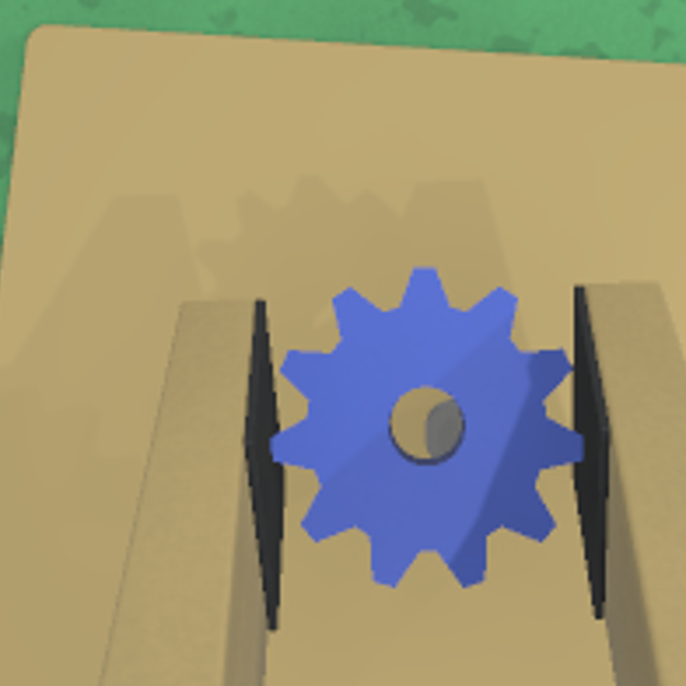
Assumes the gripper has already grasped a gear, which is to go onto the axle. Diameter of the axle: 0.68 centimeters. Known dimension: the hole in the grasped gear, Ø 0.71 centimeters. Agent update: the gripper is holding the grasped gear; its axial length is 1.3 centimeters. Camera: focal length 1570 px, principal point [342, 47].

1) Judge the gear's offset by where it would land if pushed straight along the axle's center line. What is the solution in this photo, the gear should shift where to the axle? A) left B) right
B

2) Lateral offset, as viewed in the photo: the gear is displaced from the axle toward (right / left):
Left

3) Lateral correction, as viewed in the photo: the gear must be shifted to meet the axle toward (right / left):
Right

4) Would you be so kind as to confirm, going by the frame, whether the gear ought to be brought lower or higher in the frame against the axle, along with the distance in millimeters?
Lower, 2 mm
